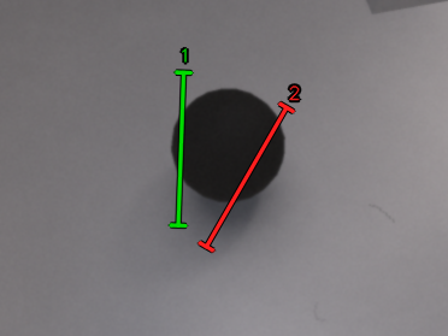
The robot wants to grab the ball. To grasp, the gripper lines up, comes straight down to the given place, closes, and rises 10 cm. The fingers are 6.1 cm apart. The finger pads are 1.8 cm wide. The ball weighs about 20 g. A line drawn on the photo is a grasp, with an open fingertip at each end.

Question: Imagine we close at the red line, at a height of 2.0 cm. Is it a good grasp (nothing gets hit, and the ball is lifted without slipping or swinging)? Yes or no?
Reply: Yes
